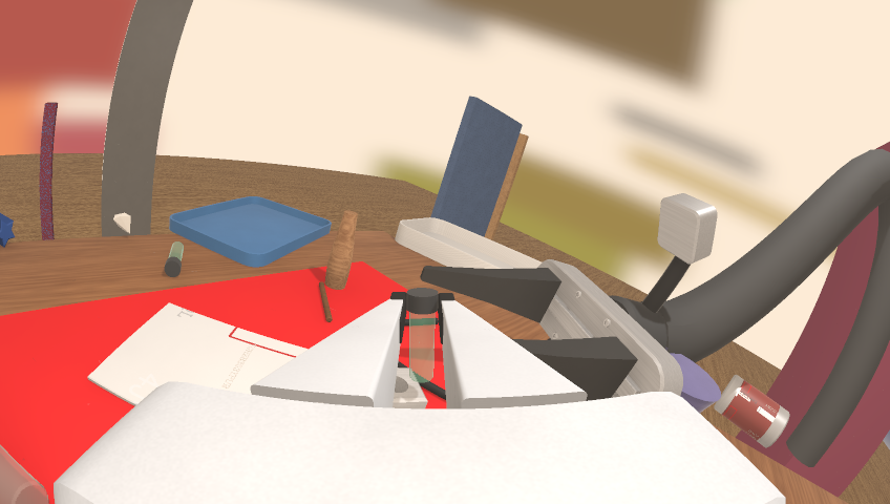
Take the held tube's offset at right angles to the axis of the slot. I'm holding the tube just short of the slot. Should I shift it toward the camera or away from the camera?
I should shift it away from the camera.
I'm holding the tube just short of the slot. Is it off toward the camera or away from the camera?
It's off toward the camera.
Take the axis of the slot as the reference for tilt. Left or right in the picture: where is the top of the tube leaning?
Left
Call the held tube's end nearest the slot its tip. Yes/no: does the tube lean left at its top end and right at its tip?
yes
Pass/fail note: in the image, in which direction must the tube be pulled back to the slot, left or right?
Left
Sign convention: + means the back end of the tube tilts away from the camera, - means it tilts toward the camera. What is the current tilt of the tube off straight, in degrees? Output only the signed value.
+4.8
